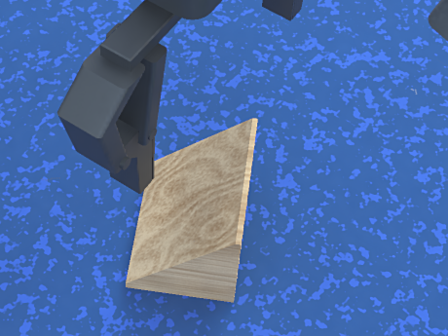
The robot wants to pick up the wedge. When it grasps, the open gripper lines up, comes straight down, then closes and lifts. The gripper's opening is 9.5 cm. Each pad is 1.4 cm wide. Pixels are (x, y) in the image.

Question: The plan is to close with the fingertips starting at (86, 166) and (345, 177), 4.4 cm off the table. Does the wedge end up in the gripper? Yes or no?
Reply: No
